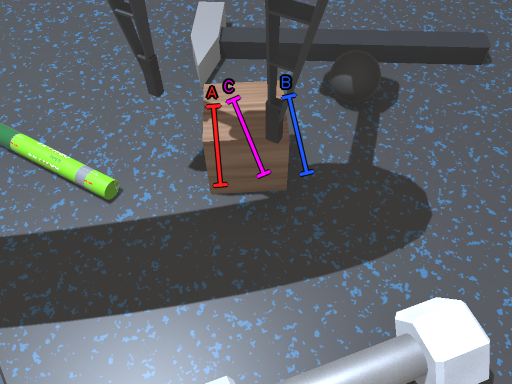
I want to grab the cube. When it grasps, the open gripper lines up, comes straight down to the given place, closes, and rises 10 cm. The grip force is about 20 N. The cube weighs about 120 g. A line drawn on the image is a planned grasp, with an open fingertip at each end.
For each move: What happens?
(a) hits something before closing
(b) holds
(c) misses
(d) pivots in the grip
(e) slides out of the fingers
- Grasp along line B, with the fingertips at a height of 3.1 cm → c
